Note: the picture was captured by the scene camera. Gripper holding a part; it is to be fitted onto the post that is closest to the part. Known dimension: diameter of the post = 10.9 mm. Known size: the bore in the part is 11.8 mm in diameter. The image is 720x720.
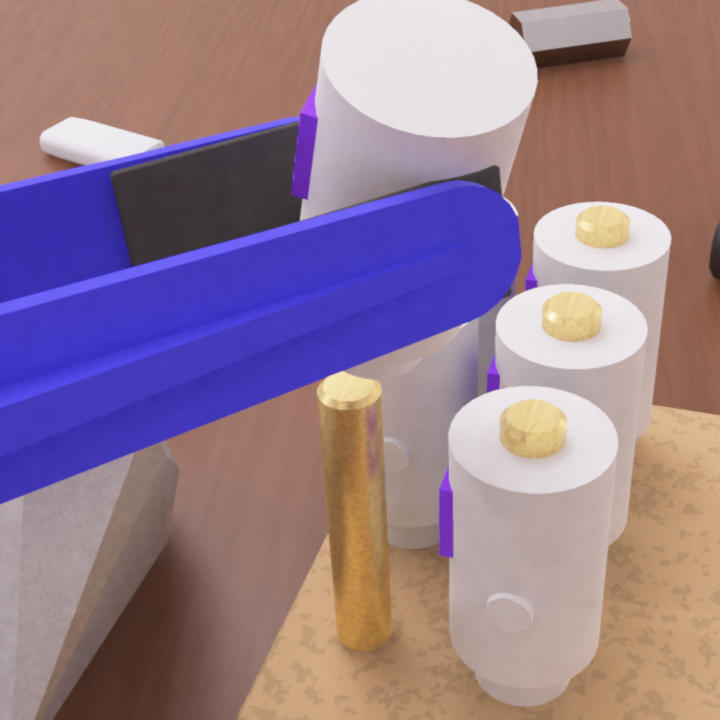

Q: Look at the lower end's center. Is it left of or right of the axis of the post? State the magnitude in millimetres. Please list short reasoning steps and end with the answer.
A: Lower end at (371, 334), post at (348, 385)
Gap along the axis ≈ 11.7 mm
Pushed straight on, it lands at (374, 391)
Its miss has a component of 24.8 px right
Scale that way ≈ 5.94 px/mm
Offset = 24.8 / 5.94 = 4.2 mm
Answer: right, 4.2 mm
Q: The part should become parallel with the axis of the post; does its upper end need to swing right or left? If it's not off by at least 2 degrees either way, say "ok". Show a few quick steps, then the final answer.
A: Lower end at (371, 334)
50 mm back along its center line: (421, 102)
If it were straight, that would be at (357, 38)
The difference has a component of 57.7 px right
At about 7.43 px/mm, that's 57.7 / 7.43 = 7.8 mm
Its upper end leans asin(7.8 / 50) = 9° that way, so its lower end points left
Answer: left
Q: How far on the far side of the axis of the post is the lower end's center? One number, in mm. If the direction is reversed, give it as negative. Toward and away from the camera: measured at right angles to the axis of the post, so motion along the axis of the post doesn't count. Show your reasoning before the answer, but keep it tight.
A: Lower end at (371, 334), post at (348, 385)
Gap along the axis ≈ 11.7 mm
Pushed straight on, it lands at (374, 391)
Its miss has a component of 7.8 px closer to the camera
Scale that way ≈ 3.59 px/mm
Offset = 7.8 / 3.59 = 2.2 mm
Answer: -2.2
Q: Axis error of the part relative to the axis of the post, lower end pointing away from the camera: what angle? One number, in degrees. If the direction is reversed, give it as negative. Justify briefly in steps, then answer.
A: If it were straight, the part would be seen about 55° from end-on
It's seen about 38° from end-on
Its upper end leans 55 - 38 = 17° closer to the camera, so its lower end points farther from the camera
Answer: 17
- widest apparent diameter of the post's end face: 52 px
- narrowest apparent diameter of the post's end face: 31 px
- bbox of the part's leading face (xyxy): [314, 290, 427, 380]
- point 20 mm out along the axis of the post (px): (342, 285)
